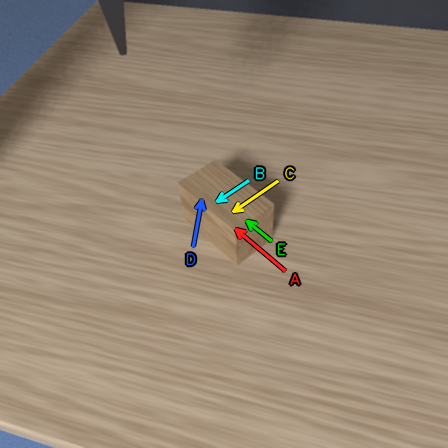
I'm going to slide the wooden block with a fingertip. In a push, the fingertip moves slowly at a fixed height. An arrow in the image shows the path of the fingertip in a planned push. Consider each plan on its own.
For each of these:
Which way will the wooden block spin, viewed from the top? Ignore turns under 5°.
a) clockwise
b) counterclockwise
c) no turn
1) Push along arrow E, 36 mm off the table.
c
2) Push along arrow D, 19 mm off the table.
a
